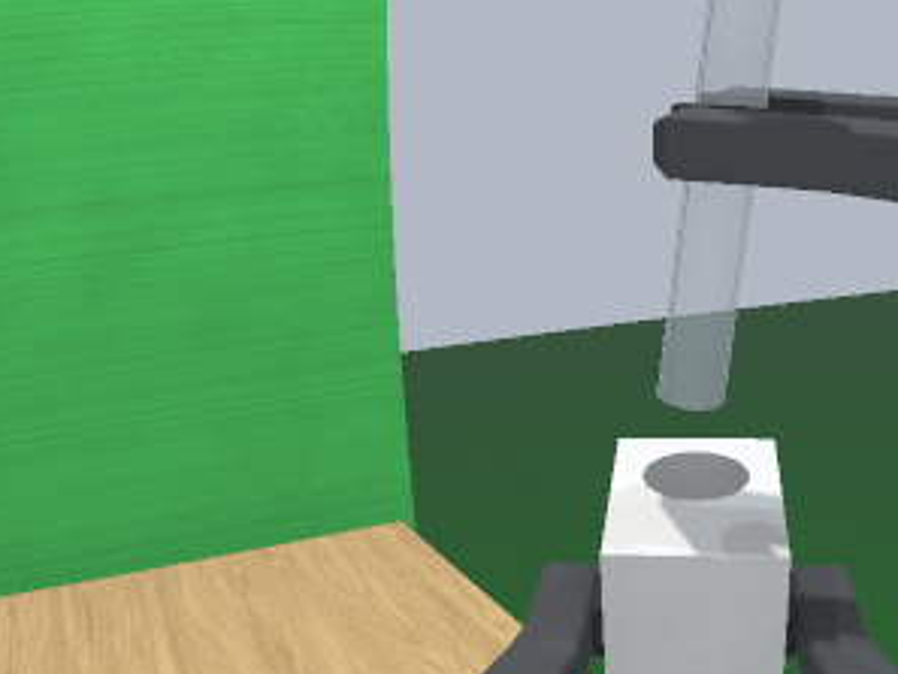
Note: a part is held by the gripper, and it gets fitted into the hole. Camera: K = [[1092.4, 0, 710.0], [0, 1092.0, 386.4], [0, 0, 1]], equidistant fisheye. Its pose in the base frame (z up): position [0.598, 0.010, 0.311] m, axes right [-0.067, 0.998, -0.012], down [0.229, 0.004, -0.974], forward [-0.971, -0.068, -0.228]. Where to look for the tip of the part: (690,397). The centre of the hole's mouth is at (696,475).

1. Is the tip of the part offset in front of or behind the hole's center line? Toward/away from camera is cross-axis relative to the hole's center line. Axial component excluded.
In front
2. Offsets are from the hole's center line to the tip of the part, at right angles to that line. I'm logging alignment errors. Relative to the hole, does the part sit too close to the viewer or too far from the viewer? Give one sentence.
It sits too close to the viewer.
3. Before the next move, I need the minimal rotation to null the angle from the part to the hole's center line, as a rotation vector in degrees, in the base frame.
[6, 2, -1]
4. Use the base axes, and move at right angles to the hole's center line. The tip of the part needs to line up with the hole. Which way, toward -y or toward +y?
+y
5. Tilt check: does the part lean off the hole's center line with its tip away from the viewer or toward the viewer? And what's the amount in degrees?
Toward, 2°
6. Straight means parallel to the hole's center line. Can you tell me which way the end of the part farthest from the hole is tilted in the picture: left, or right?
Right
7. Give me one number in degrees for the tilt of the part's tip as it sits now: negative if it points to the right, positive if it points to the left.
+7°
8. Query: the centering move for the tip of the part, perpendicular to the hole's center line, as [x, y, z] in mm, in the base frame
[-2.3, 0.6, 0.4]
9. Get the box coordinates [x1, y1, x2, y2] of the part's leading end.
[657, 384, 723, 410]
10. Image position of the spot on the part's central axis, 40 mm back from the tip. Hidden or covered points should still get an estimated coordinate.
(737,53)
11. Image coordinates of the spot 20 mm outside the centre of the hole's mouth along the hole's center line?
(697,322)
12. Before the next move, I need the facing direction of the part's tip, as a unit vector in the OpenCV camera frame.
[-0.13, 0.92, 0.36]
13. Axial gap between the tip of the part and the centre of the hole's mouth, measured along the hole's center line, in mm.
11.5 mm
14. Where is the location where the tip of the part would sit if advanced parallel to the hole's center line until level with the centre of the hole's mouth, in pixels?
(689,483)
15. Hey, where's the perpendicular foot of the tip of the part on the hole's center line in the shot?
(697,389)
